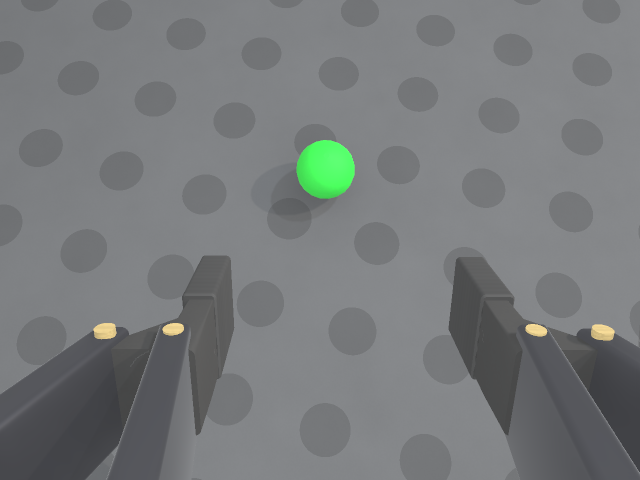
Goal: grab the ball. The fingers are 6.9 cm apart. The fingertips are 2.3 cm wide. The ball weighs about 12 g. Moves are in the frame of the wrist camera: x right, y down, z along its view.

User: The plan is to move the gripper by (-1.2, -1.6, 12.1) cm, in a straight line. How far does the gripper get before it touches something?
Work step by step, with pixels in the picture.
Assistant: Path of the gripper's tip: (342, 294) to (311, 241)
Height above the table: 13.2 cm to 2.2 cm
Nothing is in the way.
Answer: All the way

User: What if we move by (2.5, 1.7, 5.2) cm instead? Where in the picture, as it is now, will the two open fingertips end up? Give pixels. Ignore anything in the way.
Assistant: (314, 322) and (480, 323)

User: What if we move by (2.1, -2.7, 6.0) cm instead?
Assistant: (304, 216) and (465, 217)
